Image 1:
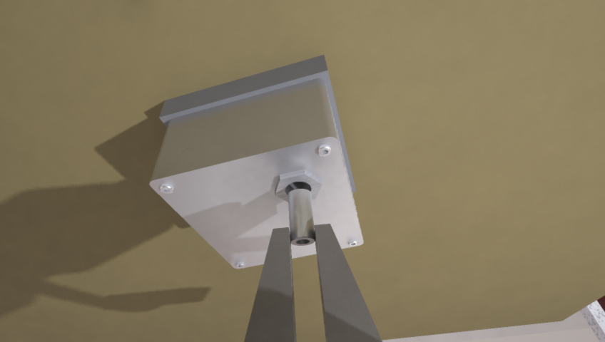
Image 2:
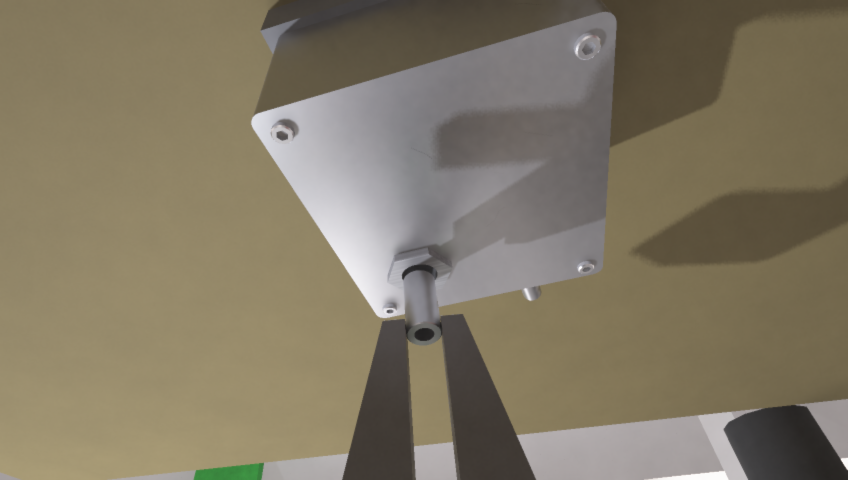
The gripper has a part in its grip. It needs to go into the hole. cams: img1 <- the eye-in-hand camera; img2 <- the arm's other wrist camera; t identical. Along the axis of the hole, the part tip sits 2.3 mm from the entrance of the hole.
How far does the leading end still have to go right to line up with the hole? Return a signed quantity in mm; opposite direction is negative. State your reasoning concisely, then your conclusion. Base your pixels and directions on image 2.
Leading end at (418, 282), hole at (419, 275)
Gap along the axis ≈ 2.3 mm
Pushed straight in, it lands at (418, 275)
Its miss has a component of 1.3 px left
Scale that way ≈ 3.39 px/mm
Offset = 1.3 / 3.39 = 0.4 mm
=> 0.4
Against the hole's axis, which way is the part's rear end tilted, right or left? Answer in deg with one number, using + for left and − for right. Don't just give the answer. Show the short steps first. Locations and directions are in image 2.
Leading end at (418, 282)
10 mm back along its center line: (421, 307)
If it were straight, that would be at (421, 311)
The difference has a component of 0.5 px right
At about 3.63 px/mm, that's 0.5 / 3.63 = 0.1 mm
Its rear end leans asin(0.1 / 10) = 1° that way, so its leading end points left
=> -1
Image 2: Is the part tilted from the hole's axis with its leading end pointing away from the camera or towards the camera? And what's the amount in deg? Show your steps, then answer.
If it were straight, the part would be seen about 54° from end-on
It's seen about 43° from end-on
Its rear end leans 54 - 43 = 11° towards the camera, so its leading end points away from the camera
=> away, 11°
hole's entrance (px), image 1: (298, 190)
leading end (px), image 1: (299, 194)
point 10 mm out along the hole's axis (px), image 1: (300, 210)
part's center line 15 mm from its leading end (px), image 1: (302, 229)
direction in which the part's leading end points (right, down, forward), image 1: [-0.07, -0.85, 0.53]
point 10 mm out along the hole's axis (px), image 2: (422, 304)
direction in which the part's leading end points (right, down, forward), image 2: [-0.08, -0.61, 0.79]
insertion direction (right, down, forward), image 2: [-0.07, -0.74, 0.67]
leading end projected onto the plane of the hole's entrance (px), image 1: (299, 189)
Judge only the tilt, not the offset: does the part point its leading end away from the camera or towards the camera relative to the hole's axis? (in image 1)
towards
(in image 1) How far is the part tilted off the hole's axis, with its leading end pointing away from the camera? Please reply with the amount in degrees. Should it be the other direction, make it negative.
-10
